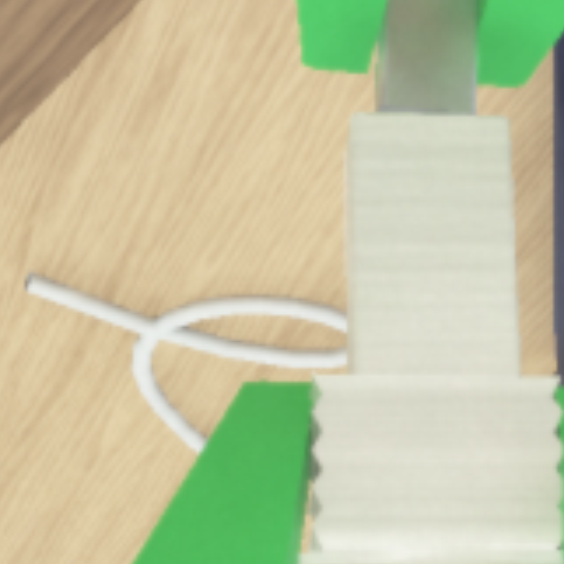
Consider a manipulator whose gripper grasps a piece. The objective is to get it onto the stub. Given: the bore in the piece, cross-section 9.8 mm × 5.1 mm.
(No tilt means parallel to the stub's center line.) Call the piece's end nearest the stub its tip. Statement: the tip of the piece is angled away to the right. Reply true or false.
false
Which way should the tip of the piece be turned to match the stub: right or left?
Right
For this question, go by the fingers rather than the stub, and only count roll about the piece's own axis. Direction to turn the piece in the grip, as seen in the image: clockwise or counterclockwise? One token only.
counterclockwise
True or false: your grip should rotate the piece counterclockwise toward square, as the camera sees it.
True
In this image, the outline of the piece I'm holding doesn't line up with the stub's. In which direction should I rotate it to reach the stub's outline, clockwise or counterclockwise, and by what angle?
Clockwise, 5°.
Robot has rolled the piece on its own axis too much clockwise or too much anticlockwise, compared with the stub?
anticlockwise
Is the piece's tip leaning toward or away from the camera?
It's leaning away from the camera.
